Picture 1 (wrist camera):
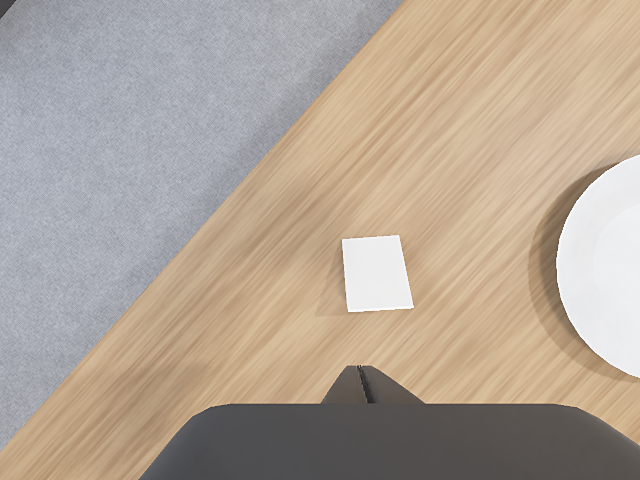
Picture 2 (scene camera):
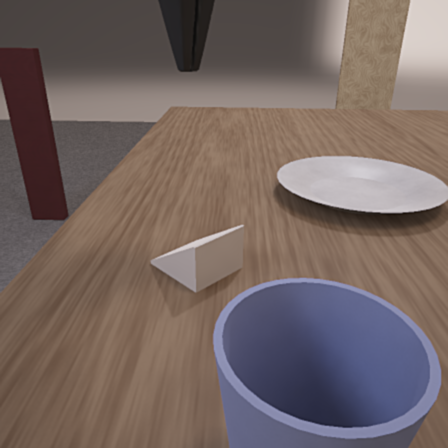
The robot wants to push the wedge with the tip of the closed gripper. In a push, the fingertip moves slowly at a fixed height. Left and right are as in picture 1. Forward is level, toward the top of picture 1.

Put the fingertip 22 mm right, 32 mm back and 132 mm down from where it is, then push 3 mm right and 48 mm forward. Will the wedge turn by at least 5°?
No.
